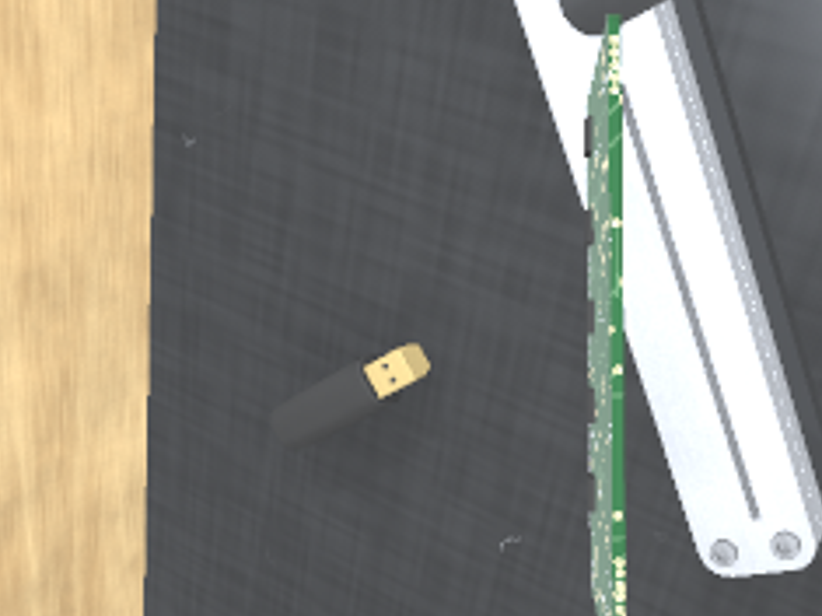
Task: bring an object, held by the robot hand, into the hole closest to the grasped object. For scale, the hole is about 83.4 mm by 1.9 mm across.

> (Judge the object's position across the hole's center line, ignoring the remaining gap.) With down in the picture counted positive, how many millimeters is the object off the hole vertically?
4 mm
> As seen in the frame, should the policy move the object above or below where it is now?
Above
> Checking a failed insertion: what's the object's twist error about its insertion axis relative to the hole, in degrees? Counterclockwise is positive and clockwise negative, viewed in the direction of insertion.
-17°
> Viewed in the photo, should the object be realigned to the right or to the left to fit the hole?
Right
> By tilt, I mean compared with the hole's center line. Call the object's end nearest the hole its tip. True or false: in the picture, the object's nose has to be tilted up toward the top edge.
True
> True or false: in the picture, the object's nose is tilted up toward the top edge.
False
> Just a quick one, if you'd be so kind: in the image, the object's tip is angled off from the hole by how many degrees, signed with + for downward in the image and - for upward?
+15°
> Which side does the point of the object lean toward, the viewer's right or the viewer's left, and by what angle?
The viewer's left, 28°
